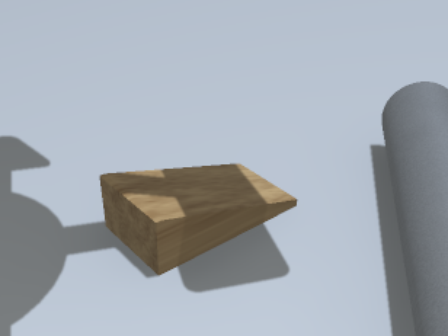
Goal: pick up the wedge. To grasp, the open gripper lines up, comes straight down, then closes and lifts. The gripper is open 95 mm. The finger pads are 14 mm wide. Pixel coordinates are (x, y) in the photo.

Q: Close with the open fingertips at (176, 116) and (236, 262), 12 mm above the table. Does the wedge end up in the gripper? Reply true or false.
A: false
